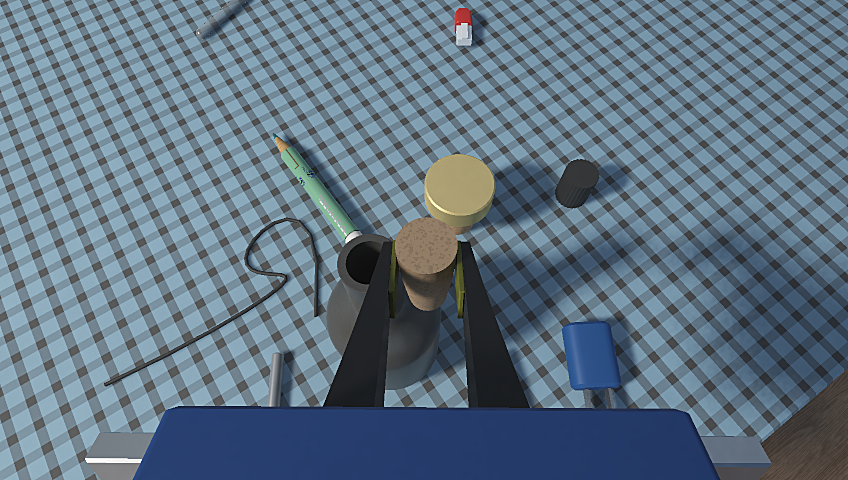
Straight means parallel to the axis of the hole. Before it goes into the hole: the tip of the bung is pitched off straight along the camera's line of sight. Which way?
Toward the lens

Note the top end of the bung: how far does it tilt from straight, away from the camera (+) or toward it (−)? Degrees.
2°

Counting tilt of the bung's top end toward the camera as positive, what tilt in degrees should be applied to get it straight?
2°

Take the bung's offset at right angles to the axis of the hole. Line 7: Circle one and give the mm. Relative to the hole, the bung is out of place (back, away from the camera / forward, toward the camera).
Forward, toward the camera, 16 mm

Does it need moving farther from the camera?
Yes.

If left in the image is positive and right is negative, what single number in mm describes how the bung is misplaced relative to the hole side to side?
-19 mm
